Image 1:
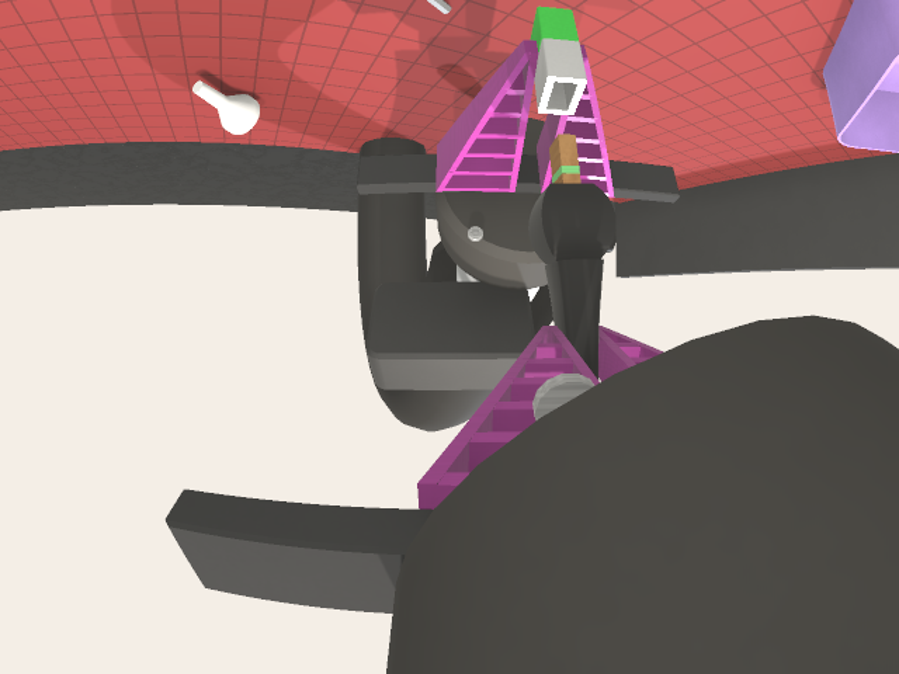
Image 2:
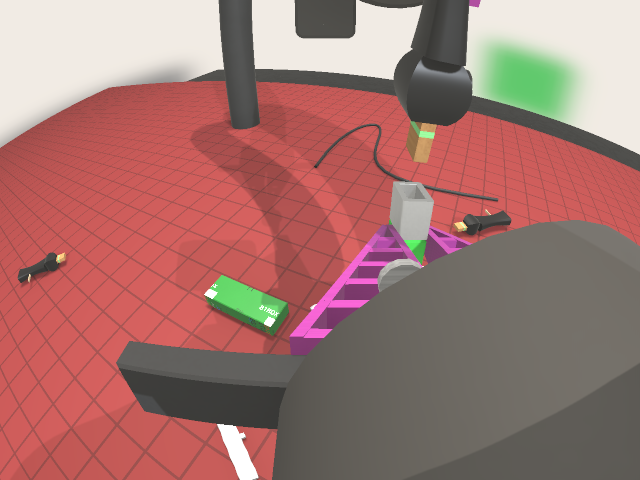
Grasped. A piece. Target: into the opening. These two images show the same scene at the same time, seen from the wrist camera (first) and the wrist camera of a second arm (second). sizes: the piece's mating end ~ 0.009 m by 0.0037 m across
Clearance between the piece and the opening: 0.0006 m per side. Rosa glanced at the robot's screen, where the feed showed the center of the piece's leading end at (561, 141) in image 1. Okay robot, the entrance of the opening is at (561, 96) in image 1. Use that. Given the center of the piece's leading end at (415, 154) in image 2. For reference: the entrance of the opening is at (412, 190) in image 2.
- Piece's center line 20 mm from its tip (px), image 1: (570, 232)
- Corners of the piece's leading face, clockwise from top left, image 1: (558, 134), (574, 134), (564, 147), (549, 147)
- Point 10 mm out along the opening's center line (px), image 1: (566, 133)
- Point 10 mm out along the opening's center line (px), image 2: (416, 156)
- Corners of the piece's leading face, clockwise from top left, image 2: (406, 146), (418, 147), (426, 162), (413, 161)
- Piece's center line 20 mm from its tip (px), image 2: (431, 80)
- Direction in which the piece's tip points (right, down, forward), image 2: [-0.05, 0.73, 0.68]
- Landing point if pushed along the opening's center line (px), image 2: (411, 193)
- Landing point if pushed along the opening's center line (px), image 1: (556, 100)

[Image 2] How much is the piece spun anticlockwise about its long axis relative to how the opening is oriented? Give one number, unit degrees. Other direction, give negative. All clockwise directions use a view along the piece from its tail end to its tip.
0

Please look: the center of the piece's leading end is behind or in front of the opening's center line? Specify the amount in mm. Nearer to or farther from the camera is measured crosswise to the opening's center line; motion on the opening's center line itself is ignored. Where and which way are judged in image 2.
In front, 1.8 mm

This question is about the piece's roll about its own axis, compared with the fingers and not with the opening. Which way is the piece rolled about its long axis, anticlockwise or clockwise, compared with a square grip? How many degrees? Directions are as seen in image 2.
0°

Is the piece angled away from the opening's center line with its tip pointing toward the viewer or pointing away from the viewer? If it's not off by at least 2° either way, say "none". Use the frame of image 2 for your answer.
Away

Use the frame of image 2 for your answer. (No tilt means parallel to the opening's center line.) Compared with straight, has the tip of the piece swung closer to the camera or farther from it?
farther

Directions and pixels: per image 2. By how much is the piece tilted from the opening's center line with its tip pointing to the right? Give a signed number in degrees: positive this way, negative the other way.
-6

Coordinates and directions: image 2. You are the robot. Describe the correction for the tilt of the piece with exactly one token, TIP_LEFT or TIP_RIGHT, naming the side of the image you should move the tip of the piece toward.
TIP_RIGHT

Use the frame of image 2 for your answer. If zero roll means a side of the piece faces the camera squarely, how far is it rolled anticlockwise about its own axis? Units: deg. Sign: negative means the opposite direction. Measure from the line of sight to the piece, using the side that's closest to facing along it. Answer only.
+20
